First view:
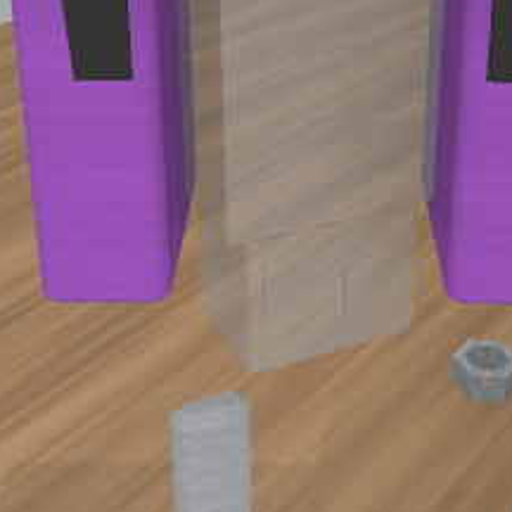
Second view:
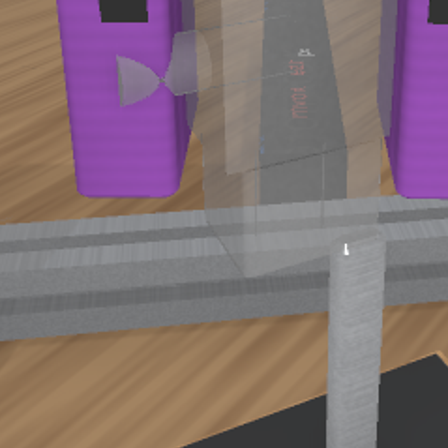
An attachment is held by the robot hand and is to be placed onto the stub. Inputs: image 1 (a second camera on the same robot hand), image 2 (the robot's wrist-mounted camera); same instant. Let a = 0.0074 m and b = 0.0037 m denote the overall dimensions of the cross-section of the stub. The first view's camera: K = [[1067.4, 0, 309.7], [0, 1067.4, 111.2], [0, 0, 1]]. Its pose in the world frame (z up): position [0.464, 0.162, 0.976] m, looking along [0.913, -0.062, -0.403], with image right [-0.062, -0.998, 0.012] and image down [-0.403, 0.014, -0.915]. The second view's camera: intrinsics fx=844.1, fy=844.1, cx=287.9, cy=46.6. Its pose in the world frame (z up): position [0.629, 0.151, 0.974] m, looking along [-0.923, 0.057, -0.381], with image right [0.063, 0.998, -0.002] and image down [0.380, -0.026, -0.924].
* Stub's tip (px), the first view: (210, 403)
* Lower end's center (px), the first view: (305, 316)
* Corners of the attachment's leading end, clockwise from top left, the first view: (199, 303), (351, 264), (414, 329), (250, 377)
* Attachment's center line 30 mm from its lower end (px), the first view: (306, 9)
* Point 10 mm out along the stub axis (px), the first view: (207, 310)
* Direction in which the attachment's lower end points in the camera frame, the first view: [0.00, 0.92, 0.39]
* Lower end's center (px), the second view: (289, 229)
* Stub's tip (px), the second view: (358, 235)
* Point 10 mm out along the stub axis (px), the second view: (360, 164)
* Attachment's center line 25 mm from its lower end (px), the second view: (290, 25)
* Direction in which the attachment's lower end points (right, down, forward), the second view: [0.00, 0.92, 0.39]
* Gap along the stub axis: 5.2 mm
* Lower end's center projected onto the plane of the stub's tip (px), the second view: (289, 267)
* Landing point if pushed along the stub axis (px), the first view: (304, 361)
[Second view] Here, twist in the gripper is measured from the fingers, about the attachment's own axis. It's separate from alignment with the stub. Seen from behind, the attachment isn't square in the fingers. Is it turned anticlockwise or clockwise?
anticlockwise
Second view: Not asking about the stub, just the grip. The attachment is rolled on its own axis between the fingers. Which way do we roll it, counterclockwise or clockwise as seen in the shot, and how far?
Clockwise, 26°
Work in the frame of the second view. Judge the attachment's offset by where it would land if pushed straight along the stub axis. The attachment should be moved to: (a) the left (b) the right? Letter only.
b
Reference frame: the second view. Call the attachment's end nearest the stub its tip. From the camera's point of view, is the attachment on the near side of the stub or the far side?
The near side.
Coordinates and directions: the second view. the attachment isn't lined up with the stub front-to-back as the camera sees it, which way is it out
forward, toward the camera
